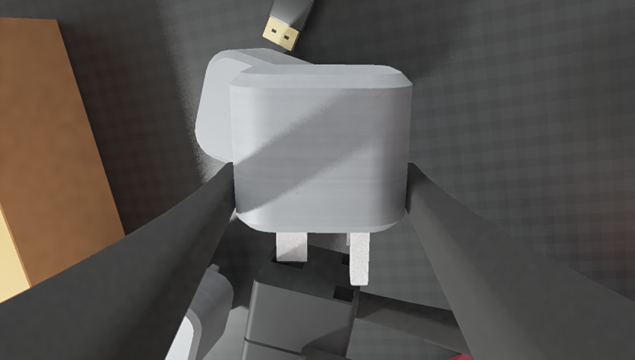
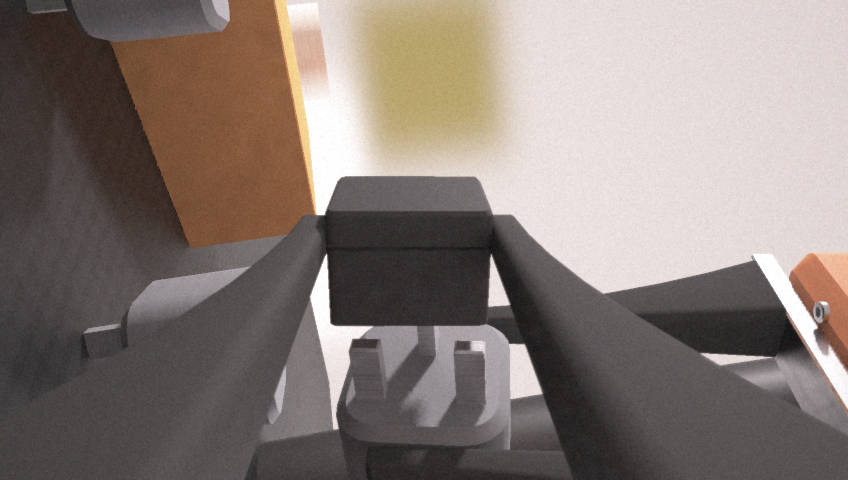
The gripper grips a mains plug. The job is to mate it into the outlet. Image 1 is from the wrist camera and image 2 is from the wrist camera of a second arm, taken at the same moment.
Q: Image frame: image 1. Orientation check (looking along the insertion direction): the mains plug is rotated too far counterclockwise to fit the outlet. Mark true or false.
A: True
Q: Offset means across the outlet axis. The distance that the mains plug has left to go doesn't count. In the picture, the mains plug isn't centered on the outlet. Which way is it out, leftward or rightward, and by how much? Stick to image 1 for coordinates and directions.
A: Rightward, 1.2 mm
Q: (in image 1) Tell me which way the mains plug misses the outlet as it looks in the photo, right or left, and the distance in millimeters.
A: Right, 1.2 millimeters
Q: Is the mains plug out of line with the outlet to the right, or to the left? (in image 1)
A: right
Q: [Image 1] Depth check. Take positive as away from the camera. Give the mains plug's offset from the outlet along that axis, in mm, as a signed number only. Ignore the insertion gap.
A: -2.9
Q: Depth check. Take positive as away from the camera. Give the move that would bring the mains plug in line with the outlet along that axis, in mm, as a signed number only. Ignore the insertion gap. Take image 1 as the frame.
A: +2.9
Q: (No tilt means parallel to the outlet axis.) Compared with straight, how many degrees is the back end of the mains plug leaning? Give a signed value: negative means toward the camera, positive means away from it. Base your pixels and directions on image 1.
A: -4°
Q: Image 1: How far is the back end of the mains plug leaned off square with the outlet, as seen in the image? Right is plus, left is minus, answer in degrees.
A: -10°
